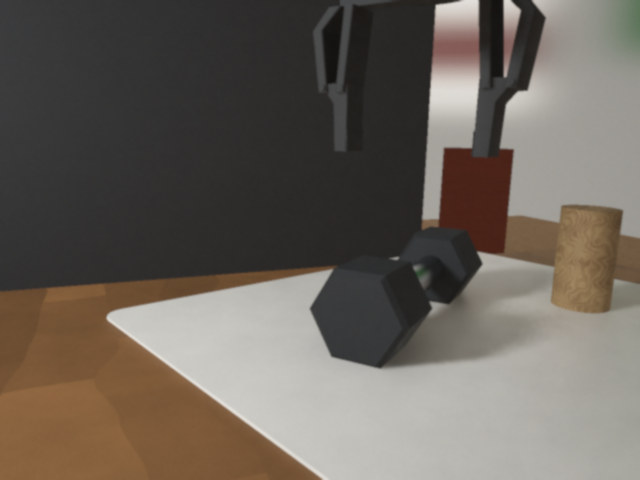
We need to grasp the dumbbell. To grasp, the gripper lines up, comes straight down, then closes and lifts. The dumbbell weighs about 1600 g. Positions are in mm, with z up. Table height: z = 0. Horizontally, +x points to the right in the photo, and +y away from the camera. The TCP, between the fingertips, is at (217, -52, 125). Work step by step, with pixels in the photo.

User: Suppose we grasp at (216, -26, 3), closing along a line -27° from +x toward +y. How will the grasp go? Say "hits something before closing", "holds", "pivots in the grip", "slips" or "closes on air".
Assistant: Open fingertips: (343, 301) and (454, 321)
Their height above the table: 3 mm
Way in: clear.
The fingers overlap it by 37 mm from their tips.
Width at the pads: 23 mm
Once gripped, the pads press on it head-on.
Weight: about 1600 g
Center of mass: (410, 282), 4 mm horizontally from the middle of where it's gripped
The pads can hold that.
Answer: holds
